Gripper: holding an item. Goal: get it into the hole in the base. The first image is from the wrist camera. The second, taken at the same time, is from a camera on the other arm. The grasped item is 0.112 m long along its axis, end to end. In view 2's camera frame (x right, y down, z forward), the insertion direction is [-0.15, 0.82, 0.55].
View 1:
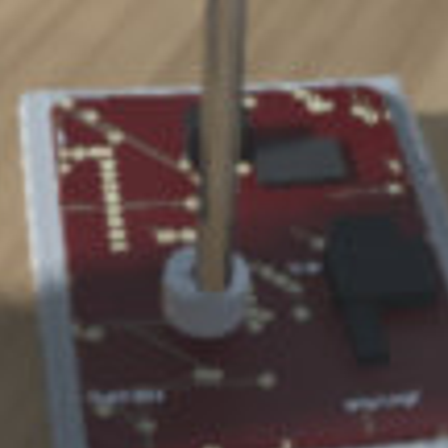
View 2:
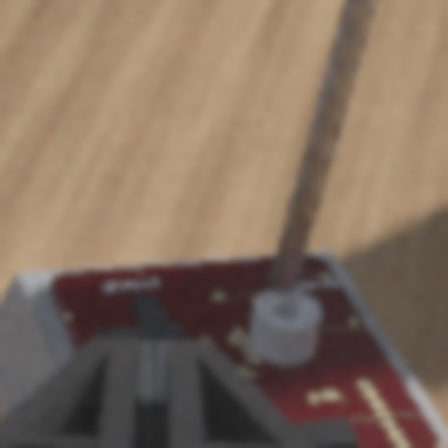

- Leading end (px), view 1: (213, 284)
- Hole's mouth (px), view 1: (206, 273)
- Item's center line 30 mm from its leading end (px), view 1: (223, 52)
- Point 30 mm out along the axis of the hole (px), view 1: (223, 61)
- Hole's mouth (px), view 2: (288, 309)
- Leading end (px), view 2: (281, 285)
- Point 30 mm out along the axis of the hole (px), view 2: (333, 105)
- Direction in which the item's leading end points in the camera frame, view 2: [-0.19, 0.77, 0.61]
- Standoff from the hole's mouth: 1.5 mm
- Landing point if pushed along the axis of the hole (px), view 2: (279, 294)
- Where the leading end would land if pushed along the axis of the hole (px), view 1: (212, 294)
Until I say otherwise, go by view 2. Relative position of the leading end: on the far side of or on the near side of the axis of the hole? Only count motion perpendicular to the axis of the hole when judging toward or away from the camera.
Far side
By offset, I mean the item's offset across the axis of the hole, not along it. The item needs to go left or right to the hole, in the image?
Right
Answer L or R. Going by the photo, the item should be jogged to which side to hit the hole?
R
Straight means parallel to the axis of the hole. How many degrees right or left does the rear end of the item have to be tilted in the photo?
3° left.
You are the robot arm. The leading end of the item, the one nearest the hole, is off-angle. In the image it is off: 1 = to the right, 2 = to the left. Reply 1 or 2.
2
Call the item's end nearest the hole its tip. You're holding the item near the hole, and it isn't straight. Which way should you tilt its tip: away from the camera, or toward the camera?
toward
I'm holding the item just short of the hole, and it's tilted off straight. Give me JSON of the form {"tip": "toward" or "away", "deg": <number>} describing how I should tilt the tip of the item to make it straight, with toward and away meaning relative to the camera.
{"tip": "toward", "deg": 5}
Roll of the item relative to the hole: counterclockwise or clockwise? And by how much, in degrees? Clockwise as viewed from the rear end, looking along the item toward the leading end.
Can't tell exactly from this view: probably between 35 degrees clockwise and 0 degrees. I'd look again from closer, or from another side.
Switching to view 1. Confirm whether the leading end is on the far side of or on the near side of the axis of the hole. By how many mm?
Near side, 2.9 mm
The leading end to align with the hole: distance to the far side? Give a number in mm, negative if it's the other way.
2.9
